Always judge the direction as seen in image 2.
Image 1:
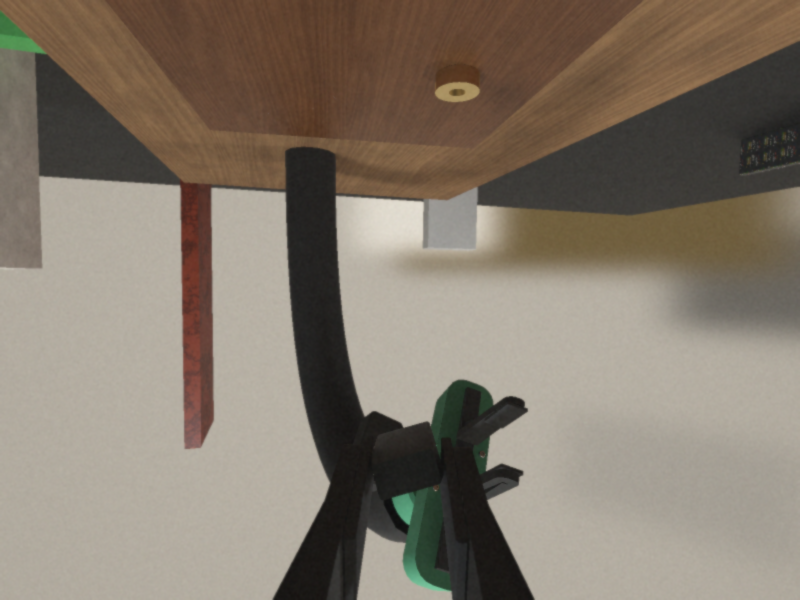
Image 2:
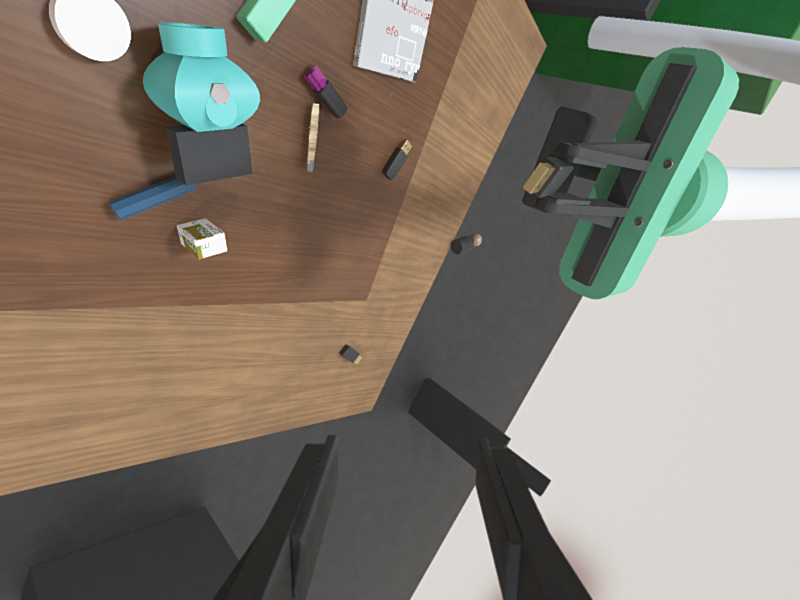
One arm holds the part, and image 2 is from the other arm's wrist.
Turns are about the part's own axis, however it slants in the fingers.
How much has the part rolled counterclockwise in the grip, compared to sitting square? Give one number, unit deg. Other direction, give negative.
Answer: -16.6
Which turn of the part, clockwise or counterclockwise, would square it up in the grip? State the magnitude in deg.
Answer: Counterclockwise, 16.6°
